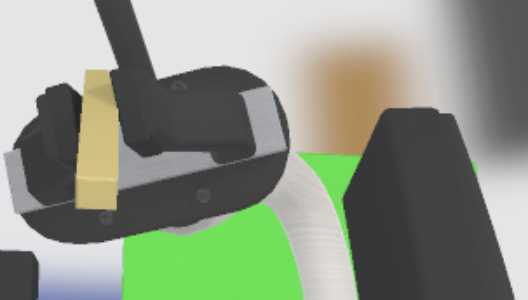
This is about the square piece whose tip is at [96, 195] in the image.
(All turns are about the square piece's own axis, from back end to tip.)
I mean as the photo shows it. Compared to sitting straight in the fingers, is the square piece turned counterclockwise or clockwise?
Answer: clockwise
